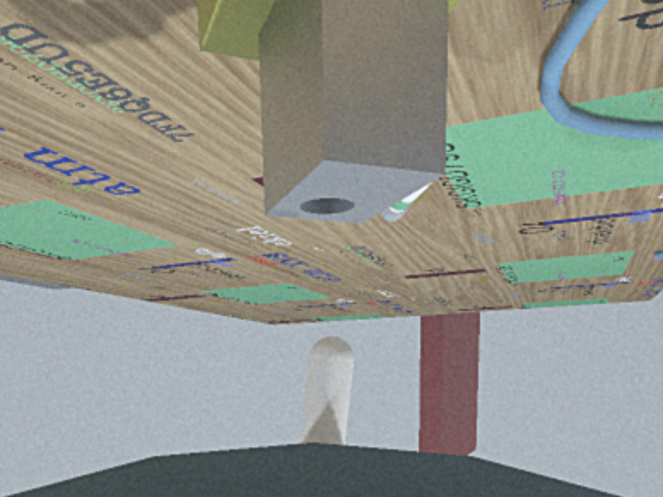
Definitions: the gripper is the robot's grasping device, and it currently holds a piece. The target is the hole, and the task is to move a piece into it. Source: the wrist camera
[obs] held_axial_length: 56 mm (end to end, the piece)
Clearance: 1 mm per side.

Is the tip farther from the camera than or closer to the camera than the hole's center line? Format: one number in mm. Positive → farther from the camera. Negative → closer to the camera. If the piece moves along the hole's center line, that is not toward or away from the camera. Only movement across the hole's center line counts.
-0.2
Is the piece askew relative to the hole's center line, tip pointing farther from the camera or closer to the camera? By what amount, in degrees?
0°
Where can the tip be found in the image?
x=333, y=336
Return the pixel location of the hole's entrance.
x=327, y=206
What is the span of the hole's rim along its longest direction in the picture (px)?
55
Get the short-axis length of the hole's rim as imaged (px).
16
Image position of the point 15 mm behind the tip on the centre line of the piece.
x=327, y=398
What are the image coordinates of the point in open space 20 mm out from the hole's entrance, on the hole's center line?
x=328, y=295
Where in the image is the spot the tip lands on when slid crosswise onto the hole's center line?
x=329, y=336
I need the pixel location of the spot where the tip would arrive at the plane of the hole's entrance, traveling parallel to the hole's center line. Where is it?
x=331, y=206
